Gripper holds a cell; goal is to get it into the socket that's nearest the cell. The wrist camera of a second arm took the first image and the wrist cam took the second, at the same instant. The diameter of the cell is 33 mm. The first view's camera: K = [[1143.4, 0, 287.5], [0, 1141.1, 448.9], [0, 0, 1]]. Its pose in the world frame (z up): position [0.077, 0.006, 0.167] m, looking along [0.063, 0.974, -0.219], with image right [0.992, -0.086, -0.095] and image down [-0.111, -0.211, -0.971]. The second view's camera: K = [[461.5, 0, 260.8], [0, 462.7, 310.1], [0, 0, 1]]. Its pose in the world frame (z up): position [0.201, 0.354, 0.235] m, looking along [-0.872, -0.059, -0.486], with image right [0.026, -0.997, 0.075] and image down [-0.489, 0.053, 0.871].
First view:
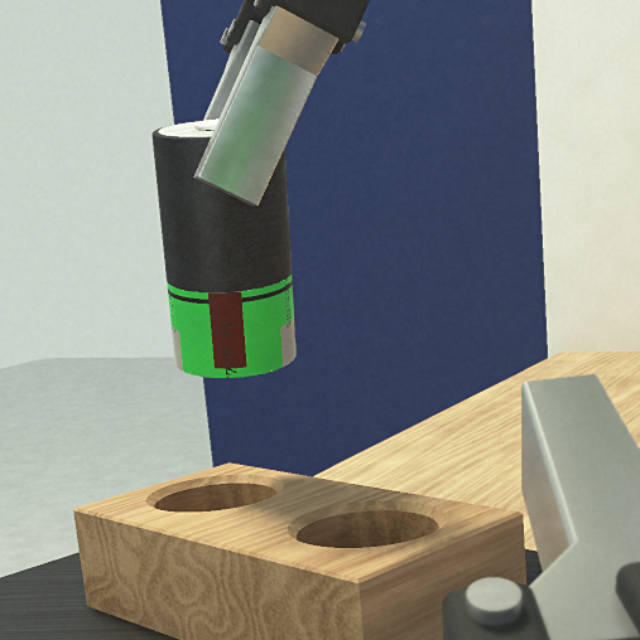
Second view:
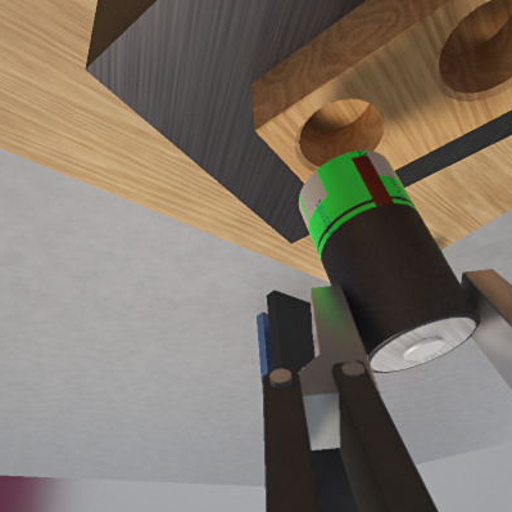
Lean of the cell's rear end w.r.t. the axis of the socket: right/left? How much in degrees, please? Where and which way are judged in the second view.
right, 11 degrees

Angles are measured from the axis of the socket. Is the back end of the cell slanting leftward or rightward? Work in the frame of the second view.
It slants rightward.

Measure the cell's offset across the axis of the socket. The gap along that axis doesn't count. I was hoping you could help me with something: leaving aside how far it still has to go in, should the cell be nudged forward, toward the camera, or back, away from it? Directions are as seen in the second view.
back

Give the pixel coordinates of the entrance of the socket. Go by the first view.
[215, 492]

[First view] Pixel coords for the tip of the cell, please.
[235, 358]

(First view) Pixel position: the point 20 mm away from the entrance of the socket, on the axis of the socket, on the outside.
[206, 420]

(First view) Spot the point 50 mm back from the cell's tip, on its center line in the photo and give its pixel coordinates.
[221, 171]

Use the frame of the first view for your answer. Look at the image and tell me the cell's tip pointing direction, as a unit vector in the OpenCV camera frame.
[0.06, 0.92, 0.40]

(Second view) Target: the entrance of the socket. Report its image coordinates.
[342, 140]

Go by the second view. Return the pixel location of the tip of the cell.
[344, 189]

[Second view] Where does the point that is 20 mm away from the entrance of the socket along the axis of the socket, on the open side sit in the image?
[350, 177]

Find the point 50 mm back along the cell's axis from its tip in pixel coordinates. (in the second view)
[405, 313]

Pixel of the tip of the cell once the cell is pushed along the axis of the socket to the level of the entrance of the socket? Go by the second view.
[329, 120]

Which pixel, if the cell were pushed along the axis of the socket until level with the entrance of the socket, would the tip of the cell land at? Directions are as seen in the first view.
[248, 482]
